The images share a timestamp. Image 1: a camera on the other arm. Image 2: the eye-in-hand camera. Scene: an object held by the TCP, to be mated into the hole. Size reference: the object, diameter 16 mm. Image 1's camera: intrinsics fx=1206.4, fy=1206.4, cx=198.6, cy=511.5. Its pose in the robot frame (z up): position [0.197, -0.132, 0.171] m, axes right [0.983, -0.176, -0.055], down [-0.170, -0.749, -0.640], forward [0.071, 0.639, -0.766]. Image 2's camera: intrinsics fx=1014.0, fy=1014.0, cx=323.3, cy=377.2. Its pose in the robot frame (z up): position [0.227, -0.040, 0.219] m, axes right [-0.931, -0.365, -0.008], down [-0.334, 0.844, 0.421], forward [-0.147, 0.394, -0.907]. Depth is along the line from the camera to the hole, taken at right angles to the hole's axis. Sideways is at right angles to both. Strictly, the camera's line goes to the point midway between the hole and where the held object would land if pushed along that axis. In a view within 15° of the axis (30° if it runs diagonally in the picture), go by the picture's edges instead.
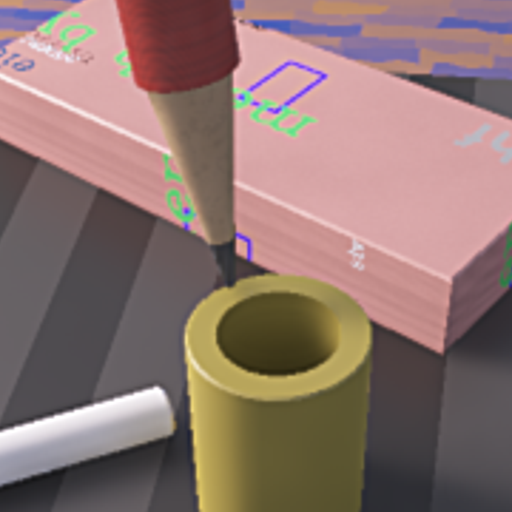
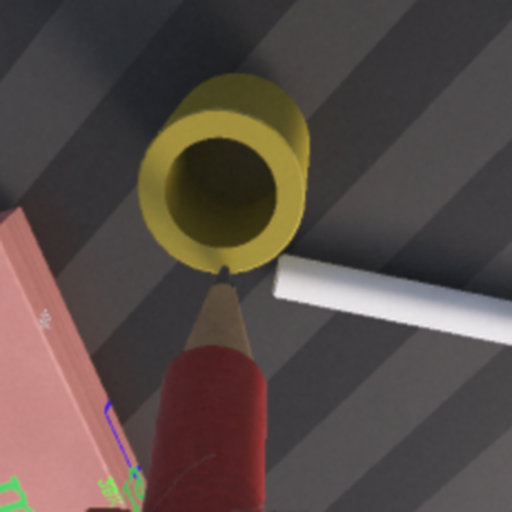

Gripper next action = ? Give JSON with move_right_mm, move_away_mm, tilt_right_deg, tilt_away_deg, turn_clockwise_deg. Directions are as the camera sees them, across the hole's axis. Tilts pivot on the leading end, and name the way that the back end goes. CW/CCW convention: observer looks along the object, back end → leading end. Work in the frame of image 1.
{"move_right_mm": 7.6, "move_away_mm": -11.7, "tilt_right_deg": 8, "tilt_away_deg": -8, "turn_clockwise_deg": 0}

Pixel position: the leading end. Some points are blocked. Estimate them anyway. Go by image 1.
[230, 285]

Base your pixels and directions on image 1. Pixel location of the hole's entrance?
[278, 332]

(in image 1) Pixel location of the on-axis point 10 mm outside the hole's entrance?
[278, 283]

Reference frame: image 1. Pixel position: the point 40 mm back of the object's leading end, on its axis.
[183, 49]

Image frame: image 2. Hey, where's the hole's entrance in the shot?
[220, 194]

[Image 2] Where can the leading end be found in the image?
[224, 269]

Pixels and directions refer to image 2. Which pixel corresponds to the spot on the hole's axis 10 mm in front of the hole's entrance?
[215, 209]

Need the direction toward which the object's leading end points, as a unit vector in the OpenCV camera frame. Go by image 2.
[-0.04, -0.58, 0.81]

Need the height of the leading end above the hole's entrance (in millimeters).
0 mm

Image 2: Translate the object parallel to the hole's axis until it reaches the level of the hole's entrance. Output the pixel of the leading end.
[225, 268]

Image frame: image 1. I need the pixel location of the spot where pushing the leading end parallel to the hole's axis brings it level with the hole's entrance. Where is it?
[230, 287]

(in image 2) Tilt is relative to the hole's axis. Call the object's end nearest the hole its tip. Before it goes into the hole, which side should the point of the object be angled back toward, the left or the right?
It should be angled back toward the right.

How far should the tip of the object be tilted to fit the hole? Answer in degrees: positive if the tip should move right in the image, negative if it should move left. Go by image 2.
+6°
